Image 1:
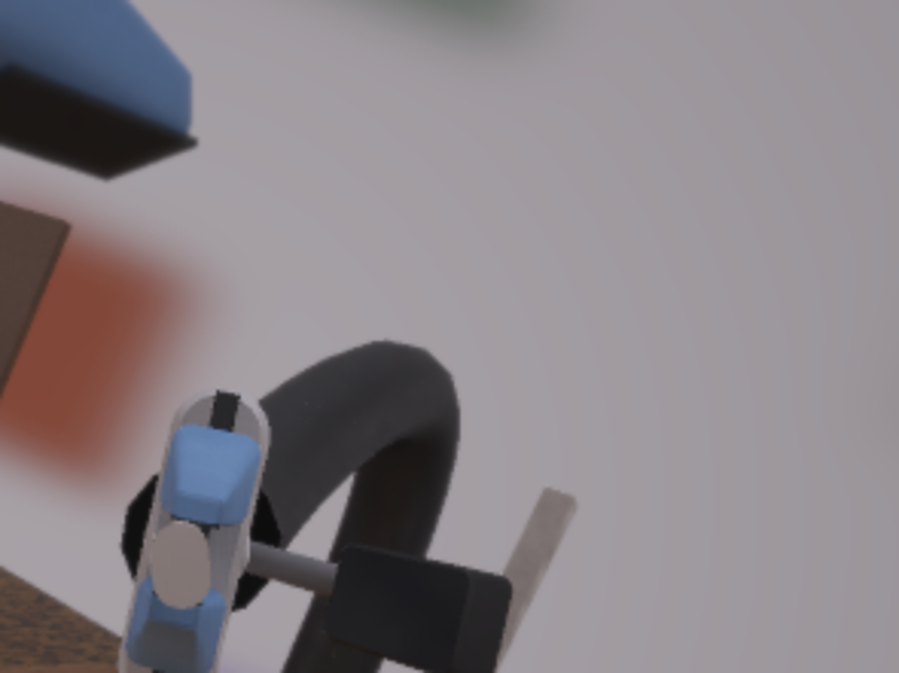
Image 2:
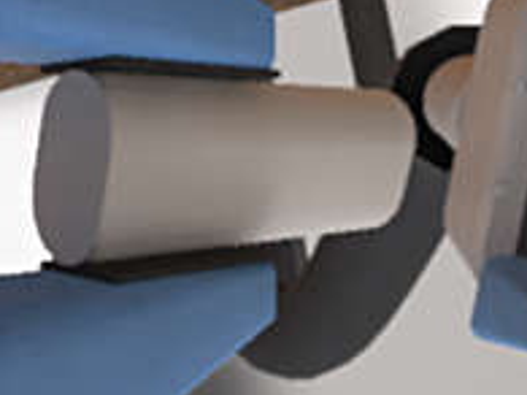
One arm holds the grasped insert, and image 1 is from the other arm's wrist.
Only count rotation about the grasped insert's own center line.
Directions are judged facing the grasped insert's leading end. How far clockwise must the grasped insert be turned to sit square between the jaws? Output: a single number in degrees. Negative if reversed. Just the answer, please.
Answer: 16
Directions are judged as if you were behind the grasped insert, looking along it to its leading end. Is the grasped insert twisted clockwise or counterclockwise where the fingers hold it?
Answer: clockwise
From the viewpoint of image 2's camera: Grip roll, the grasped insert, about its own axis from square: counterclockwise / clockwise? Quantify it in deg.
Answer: clockwise, 16°
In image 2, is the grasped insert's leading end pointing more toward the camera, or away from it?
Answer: away
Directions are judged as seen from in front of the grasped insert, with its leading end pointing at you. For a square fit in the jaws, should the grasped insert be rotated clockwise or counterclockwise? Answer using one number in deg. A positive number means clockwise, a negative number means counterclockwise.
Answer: 16
